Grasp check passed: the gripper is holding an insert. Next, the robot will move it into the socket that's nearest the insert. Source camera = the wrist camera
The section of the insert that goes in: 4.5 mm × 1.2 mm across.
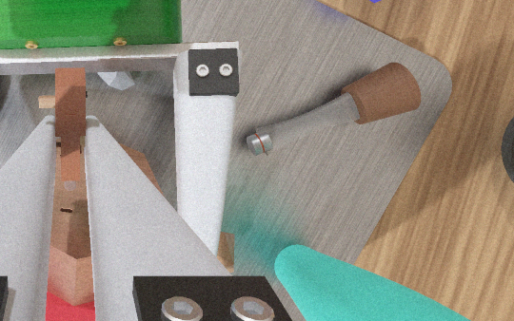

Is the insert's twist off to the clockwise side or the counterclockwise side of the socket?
counterclockwise

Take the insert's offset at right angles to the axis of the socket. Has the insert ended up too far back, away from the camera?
Yes

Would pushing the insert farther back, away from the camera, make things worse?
Yes

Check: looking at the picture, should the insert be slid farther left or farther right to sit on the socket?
Farther left

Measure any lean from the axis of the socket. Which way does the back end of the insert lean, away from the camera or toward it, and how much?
Toward the camera, 7 degrees.

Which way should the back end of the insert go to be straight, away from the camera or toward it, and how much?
Away from the camera, 7 degrees.
